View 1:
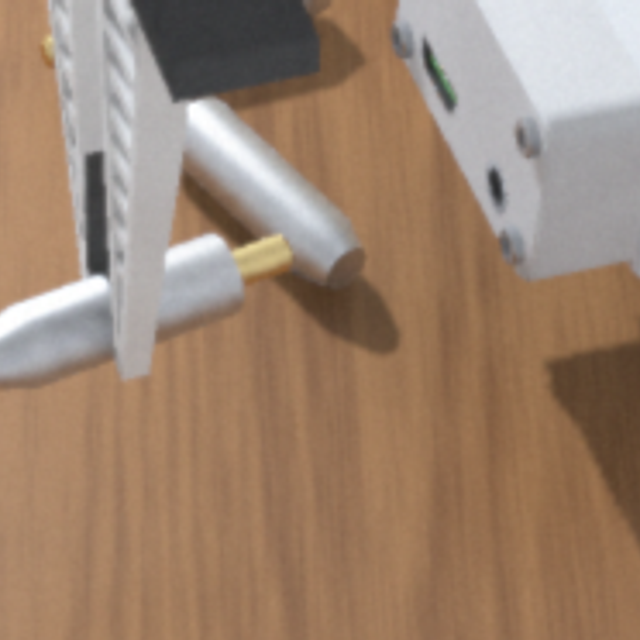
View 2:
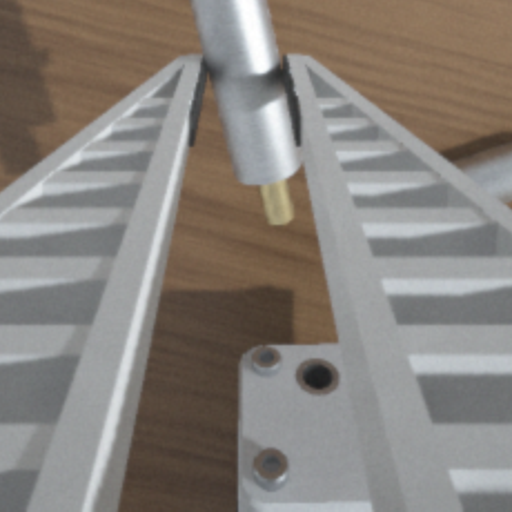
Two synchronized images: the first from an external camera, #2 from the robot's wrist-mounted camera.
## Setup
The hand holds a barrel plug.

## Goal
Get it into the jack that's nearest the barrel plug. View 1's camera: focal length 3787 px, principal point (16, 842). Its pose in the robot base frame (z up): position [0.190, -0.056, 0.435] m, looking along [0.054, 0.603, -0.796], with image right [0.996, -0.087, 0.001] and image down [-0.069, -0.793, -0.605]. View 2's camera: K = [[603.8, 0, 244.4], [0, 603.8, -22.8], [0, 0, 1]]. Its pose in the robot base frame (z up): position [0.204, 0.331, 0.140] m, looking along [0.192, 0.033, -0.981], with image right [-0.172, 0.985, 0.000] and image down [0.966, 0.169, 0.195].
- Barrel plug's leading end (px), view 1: (287, 250)
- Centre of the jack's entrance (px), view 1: (496, 186)
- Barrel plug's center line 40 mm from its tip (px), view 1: (48, 338)
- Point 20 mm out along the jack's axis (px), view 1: (371, 212)
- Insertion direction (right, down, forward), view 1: [0.96, -0.22, 0.17]
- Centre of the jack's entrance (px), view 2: (317, 376)
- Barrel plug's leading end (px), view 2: (281, 219)
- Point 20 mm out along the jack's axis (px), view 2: (317, 286)
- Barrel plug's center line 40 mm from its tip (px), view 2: (230, 9)
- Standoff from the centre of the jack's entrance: 35.9 mm
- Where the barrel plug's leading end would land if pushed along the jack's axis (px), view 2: (283, 388)
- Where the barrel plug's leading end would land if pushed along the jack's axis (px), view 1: (514, 203)
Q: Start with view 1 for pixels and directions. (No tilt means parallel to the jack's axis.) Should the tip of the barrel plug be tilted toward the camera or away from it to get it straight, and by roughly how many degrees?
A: Toward the camera, 9°
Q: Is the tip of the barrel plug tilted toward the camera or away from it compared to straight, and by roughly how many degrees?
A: Away from the camera, 9°
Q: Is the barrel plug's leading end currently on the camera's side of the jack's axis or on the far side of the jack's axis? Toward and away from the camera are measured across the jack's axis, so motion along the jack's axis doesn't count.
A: Camera's side
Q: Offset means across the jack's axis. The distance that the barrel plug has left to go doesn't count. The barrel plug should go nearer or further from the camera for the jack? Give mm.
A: Further, 6.7 mm.
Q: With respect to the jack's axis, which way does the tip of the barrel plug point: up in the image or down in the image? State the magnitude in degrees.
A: Up, 8°
